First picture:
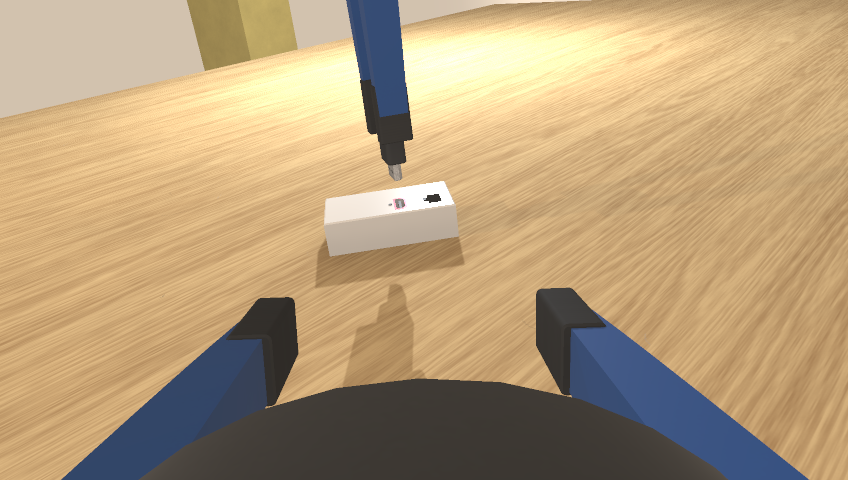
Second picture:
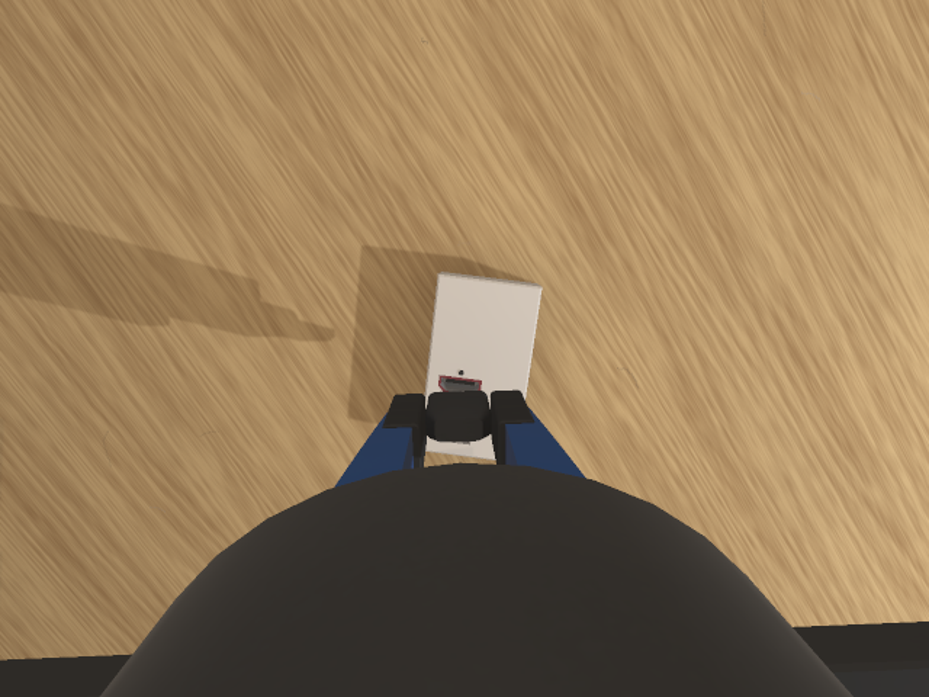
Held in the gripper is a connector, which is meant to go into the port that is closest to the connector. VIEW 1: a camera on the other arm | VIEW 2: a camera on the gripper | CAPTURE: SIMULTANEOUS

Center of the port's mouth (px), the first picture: (400, 203)
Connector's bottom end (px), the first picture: (396, 177)
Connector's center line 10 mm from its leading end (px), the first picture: (393, 158)
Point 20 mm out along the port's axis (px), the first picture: (395, 167)
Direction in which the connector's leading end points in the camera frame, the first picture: [0.12, 0.92, 0.36]
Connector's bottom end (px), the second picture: (457, 397)
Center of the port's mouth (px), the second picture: (459, 386)
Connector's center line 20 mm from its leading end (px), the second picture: (458, 416)
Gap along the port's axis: 15 mm
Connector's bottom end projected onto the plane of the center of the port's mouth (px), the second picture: (459, 386)
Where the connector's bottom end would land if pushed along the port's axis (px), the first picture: (399, 203)

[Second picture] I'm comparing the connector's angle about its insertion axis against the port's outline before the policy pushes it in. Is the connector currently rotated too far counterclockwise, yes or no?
Yes.

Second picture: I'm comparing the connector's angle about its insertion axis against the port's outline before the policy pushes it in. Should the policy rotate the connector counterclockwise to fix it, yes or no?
No.

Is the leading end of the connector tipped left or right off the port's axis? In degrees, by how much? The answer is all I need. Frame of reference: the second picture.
3.5° left

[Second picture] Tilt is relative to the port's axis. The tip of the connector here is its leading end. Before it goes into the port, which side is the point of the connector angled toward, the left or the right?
It's angled toward the left.
